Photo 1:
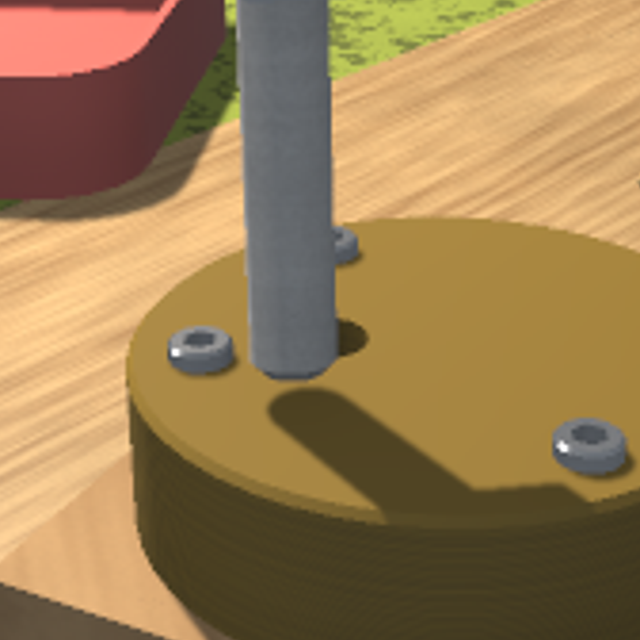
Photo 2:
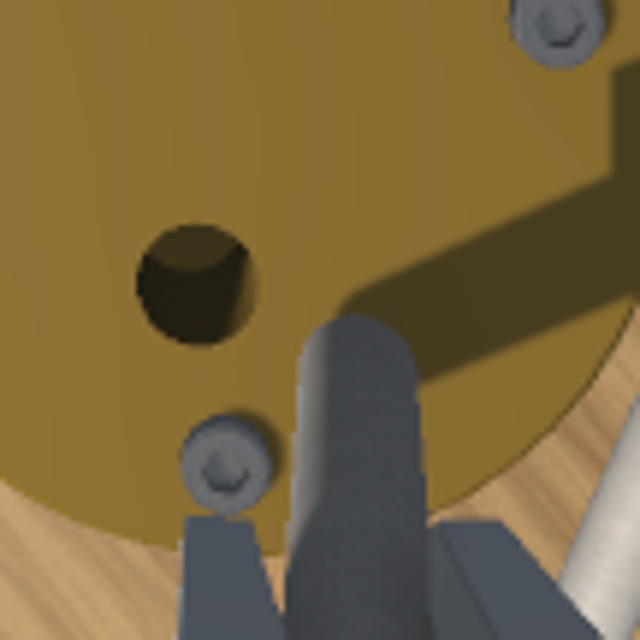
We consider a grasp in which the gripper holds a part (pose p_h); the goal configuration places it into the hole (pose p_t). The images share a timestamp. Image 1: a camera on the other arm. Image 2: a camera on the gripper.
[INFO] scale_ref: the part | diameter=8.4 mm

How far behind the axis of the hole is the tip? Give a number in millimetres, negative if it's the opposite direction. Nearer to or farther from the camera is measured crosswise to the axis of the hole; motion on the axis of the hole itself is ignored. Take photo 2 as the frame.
7.2

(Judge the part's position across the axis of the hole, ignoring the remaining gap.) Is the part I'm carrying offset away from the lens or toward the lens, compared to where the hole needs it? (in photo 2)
It's offset away from the lens.
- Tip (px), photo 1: (294, 371)
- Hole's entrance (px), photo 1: (324, 337)
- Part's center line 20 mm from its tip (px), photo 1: (287, 169)
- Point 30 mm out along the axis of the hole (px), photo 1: (320, 60)
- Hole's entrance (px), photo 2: (197, 284)
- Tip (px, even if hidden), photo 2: (357, 366)
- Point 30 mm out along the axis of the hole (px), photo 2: (223, 468)
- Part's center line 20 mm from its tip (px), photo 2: (358, 491)
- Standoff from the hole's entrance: 2.8 mm
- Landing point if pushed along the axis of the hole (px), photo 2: (352, 350)
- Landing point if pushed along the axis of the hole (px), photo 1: (294, 396)

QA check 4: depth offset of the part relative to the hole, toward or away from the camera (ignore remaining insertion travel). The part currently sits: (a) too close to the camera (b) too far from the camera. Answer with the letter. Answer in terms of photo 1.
a

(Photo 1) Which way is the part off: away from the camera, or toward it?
toward
